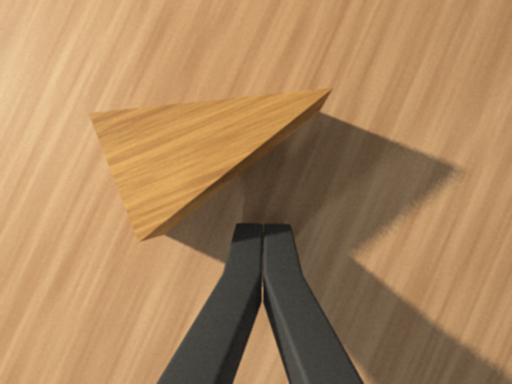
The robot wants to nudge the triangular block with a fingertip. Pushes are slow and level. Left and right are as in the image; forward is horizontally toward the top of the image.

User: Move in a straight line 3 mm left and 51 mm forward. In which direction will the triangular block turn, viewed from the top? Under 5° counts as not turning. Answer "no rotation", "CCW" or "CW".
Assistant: CCW
